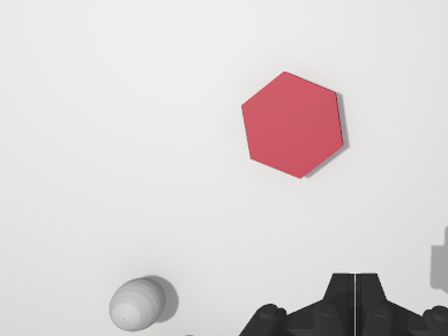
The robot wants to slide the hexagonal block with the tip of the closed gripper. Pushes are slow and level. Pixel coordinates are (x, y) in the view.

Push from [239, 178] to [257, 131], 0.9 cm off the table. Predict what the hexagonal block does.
It slides, and turns clockwise by about 25° (seen from above).
